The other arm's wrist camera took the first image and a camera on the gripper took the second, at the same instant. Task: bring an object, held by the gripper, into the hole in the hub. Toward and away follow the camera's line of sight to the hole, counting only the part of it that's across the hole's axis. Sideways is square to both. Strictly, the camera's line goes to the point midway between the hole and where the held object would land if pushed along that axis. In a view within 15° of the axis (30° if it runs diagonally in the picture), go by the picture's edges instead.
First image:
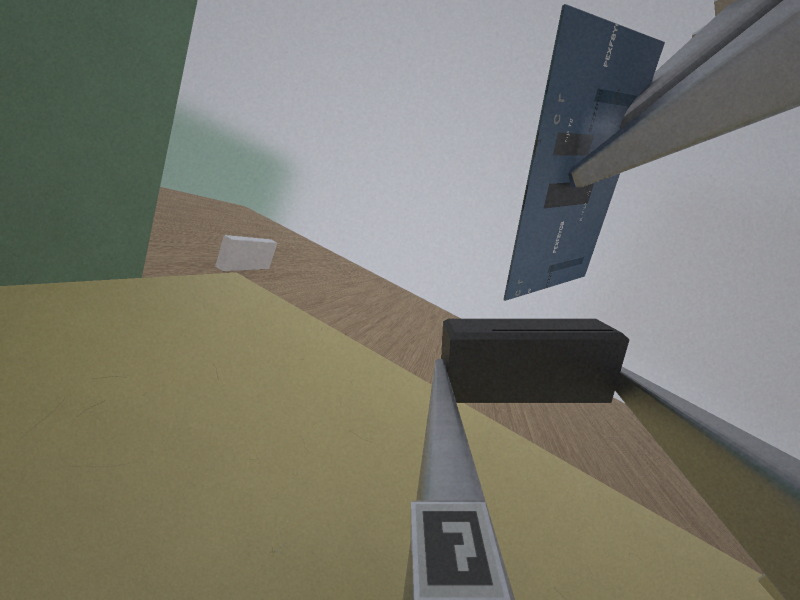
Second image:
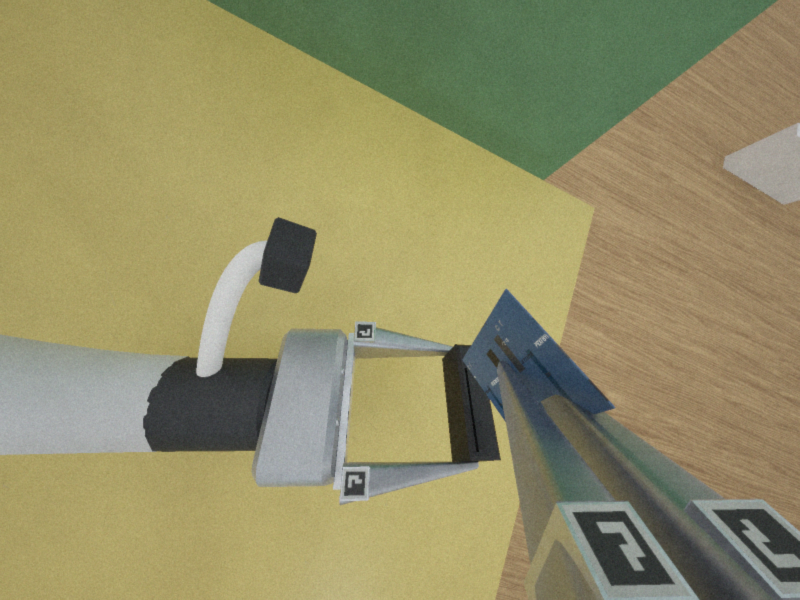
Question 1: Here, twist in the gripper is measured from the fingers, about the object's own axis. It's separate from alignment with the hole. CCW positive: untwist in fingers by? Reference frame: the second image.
-28.1°
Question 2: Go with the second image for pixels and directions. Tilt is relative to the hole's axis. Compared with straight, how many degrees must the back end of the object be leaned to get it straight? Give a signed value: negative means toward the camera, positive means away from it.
+8.9°
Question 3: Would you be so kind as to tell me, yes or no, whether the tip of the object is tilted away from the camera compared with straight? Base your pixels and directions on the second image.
Yes
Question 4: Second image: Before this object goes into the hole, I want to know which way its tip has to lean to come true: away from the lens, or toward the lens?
Toward the lens
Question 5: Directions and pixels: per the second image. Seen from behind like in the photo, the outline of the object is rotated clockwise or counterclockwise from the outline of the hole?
counterclockwise
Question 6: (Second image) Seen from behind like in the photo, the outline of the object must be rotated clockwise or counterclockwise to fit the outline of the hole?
clockwise
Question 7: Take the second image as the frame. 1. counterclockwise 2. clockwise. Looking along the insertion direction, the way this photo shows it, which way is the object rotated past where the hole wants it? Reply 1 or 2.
1
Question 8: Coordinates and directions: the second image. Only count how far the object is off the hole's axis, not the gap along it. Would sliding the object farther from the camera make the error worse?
Yes
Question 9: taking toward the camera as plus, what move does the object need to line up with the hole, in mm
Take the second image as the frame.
+4.6 mm
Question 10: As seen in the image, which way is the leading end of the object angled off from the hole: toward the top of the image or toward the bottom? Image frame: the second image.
bottom
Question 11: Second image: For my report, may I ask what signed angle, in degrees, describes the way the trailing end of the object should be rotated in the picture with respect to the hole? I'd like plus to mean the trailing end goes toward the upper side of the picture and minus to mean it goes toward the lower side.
-3.9°
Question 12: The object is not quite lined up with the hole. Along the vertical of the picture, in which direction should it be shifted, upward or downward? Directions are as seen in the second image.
Downward
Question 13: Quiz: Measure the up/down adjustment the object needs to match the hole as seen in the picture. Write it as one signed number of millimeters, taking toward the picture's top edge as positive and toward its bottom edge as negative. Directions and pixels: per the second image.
-1.8 mm
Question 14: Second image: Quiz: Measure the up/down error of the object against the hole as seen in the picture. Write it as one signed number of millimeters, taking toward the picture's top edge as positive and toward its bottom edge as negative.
+1.8 mm
